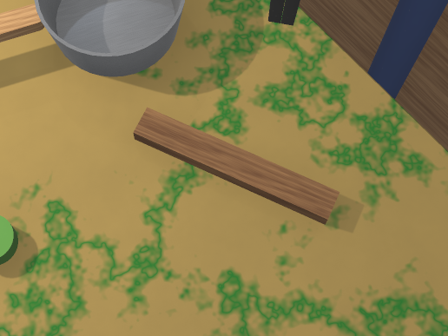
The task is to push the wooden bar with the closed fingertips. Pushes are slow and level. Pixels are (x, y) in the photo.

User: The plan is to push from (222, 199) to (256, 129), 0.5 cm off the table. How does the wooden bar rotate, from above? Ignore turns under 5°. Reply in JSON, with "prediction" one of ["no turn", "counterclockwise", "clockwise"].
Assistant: {"prediction": "counterclockwise"}
